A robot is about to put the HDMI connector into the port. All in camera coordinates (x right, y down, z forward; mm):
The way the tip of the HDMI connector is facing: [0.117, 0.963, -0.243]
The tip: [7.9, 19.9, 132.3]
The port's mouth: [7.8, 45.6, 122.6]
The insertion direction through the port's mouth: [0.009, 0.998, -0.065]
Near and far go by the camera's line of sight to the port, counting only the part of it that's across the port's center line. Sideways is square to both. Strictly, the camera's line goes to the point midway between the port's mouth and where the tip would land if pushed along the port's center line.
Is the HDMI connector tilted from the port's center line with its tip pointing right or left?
right
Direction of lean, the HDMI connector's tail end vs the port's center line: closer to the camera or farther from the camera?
farther
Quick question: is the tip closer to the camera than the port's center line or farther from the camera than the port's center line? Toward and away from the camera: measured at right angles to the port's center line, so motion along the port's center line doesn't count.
farther
